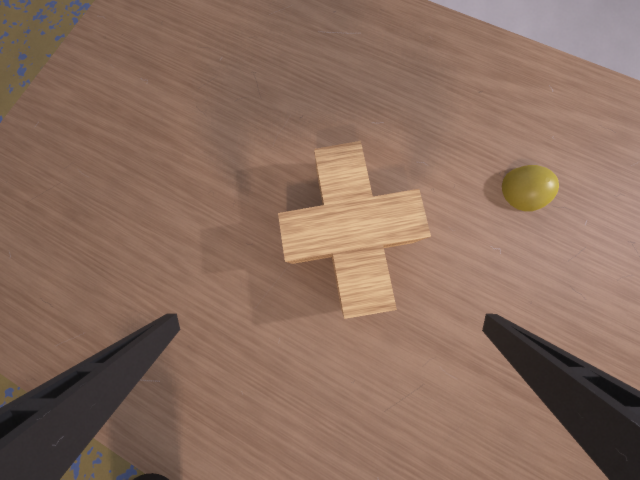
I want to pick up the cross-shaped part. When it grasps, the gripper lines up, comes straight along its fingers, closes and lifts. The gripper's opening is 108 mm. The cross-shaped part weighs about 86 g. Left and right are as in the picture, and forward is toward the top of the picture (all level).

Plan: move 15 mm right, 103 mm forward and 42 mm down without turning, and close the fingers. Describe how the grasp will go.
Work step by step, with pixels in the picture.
Open fingertips: [262, 130] and [442, 126]
Their height above the table: 37 mm
Way in: clear.
Between the pads: nothing. They close 13 mm to the side of it.
Answer: The fingers miss it, and close on air.

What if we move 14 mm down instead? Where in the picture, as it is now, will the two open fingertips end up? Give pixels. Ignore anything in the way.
[199, 314] and [460, 315]

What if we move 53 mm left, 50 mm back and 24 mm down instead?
[88, 426] and [331, 430]
